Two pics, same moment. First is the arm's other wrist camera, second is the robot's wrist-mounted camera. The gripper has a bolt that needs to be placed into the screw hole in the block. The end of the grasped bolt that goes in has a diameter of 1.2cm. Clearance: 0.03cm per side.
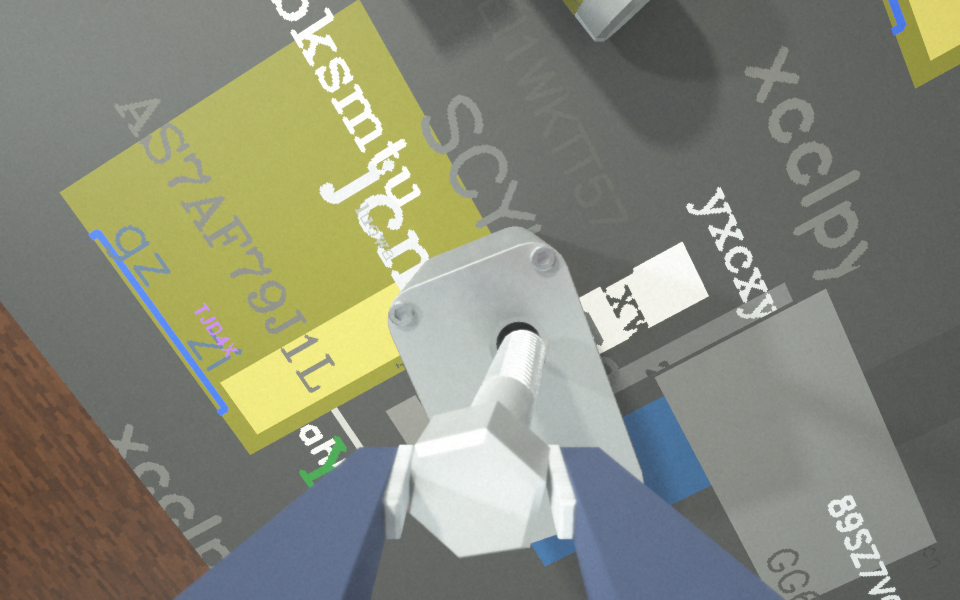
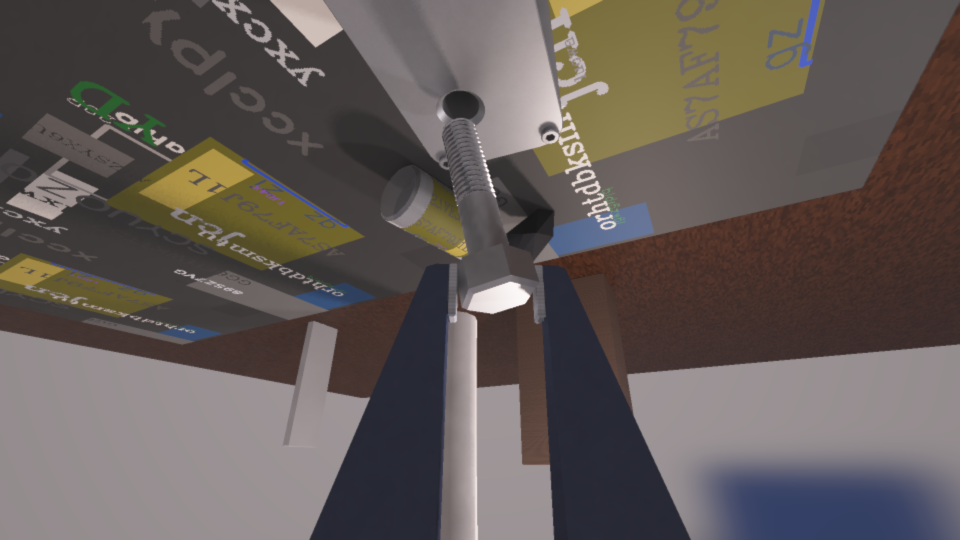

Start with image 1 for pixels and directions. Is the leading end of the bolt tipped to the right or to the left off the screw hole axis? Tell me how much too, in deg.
12° right

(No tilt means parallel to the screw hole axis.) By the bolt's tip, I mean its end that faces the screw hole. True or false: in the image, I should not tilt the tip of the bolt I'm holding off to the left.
False

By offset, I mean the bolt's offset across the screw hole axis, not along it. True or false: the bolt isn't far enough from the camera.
True

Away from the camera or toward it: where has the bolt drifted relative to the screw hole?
Toward it
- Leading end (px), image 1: (523, 351)
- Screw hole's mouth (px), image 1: (519, 345)
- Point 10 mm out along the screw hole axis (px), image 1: (522, 357)
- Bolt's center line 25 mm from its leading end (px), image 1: (509, 391)
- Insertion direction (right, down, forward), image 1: [0.00, -0.20, 0.98]
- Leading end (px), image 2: (458, 131)
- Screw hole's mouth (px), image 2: (460, 110)
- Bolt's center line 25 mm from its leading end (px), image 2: (473, 189)
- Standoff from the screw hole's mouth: 8 mm
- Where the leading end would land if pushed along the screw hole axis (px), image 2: (459, 113)
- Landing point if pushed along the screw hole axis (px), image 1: (520, 341)

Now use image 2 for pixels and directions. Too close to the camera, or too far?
Too far.
